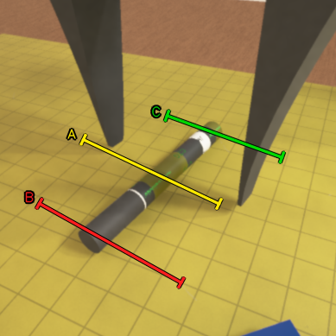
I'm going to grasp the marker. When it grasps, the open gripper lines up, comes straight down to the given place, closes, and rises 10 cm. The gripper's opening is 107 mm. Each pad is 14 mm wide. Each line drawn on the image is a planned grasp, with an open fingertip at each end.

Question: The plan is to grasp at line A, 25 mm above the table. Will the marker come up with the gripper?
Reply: No.
